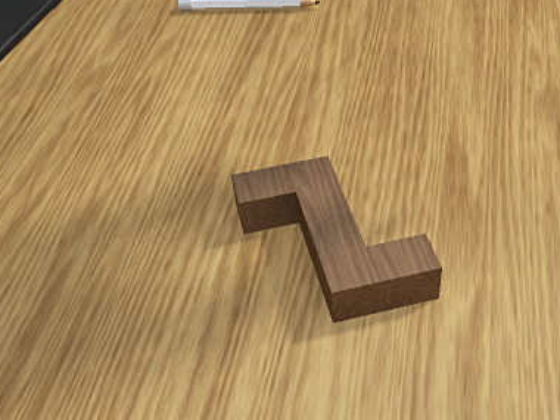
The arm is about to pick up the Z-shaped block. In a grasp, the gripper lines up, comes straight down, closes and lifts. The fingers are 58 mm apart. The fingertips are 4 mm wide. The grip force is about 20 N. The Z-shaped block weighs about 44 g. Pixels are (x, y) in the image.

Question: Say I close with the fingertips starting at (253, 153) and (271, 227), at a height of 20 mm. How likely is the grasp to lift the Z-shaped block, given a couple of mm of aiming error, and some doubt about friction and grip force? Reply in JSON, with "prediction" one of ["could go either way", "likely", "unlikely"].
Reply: {"prediction": "could go either way"}
